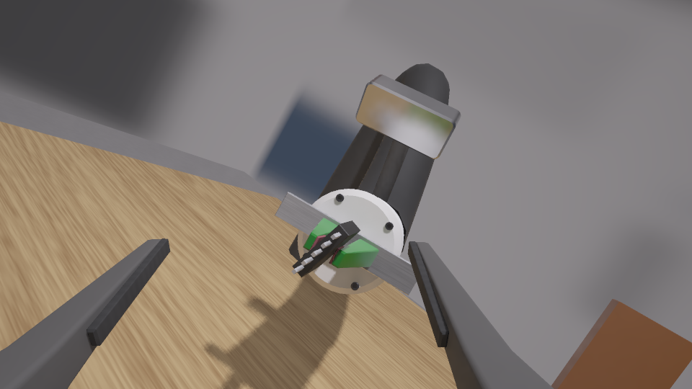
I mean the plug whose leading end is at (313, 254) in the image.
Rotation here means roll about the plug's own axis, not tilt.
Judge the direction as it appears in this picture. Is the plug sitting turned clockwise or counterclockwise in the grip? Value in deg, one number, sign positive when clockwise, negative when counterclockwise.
+19

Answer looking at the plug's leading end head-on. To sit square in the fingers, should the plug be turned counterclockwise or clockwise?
counterclockwise

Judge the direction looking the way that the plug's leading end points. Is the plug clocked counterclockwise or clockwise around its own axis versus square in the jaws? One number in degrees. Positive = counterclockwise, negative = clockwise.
+19

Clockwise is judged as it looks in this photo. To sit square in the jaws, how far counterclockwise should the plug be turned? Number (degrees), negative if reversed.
+19
